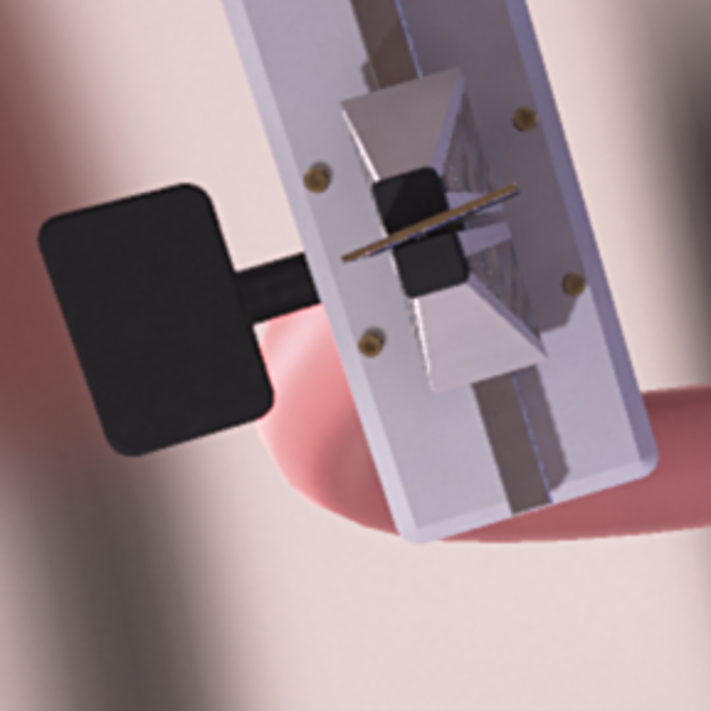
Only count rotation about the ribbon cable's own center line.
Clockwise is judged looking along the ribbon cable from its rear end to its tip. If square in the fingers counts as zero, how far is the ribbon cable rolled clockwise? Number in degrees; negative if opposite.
6
